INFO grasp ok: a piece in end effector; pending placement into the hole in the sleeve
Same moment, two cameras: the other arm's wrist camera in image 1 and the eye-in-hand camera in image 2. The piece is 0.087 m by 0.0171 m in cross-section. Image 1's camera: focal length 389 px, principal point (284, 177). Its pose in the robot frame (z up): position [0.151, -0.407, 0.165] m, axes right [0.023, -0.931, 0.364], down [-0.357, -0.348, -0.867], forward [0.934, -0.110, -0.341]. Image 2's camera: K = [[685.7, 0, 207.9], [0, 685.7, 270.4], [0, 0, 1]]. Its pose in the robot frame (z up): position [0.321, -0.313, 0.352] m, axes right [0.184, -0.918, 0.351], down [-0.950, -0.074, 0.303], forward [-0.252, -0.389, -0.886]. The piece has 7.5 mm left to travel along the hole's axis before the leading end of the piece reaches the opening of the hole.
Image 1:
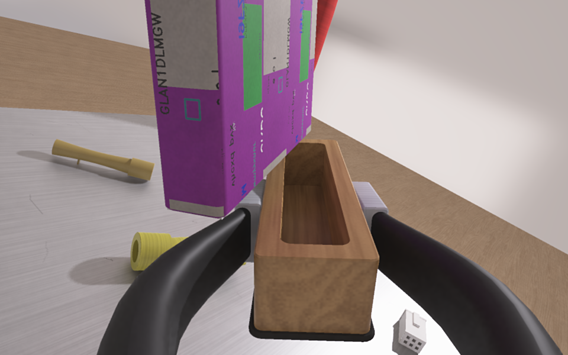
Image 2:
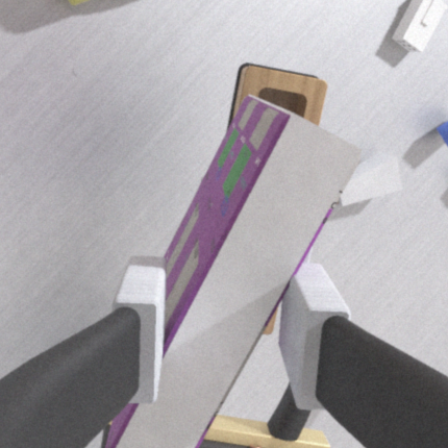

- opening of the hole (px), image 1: (308, 178)
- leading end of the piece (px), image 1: (257, 160)
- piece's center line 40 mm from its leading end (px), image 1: (256, 36)
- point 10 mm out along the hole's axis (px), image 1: (310, 151)
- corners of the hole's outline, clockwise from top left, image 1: (285, 142), (324, 143), (351, 245), (279, 243)
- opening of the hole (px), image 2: (260, 208)
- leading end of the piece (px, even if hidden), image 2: (211, 211)
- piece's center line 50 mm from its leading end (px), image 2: (214, 244)
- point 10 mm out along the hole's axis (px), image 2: (262, 213)
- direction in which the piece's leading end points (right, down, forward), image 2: [-0.01, -0.28, 0.96]
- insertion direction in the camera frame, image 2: [-0.01, -0.28, 0.96]
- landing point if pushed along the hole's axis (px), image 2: (211, 208)
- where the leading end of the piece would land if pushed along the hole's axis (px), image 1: (257, 180)
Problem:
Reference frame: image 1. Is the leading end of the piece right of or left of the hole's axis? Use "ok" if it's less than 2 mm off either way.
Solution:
left
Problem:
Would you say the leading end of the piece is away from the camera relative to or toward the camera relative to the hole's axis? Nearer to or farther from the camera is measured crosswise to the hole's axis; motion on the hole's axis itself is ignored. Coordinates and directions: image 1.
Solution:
toward
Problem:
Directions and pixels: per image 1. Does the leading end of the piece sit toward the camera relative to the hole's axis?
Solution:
yes
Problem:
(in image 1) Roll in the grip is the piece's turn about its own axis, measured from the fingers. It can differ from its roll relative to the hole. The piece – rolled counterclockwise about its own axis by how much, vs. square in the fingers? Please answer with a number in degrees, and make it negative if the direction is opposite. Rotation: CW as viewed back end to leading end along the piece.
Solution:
-24.1
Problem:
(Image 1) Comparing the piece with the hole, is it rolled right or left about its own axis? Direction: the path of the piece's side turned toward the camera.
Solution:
left
